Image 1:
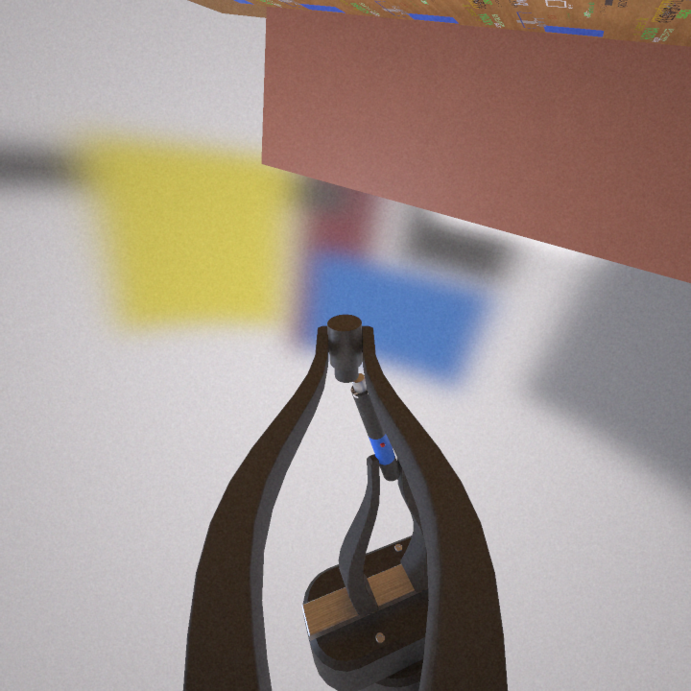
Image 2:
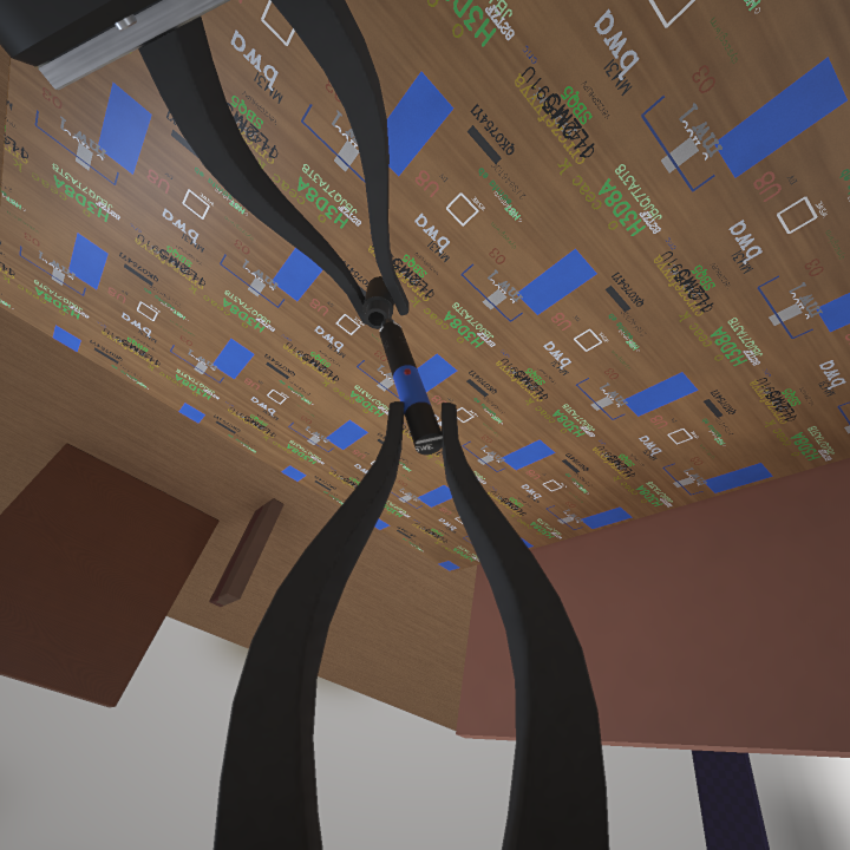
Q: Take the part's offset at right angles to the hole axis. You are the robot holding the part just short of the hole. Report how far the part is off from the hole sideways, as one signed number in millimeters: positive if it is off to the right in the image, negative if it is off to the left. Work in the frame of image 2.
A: +5 mm
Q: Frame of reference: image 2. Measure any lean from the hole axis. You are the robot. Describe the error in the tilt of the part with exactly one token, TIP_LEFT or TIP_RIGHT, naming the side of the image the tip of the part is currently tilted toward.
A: TIP_LEFT
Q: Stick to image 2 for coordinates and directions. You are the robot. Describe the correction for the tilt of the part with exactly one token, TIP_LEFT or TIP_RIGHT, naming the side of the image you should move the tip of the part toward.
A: TIP_RIGHT
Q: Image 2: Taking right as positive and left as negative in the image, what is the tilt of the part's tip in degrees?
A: -14°
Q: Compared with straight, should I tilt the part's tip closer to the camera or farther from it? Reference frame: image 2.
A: Closer to the camera.
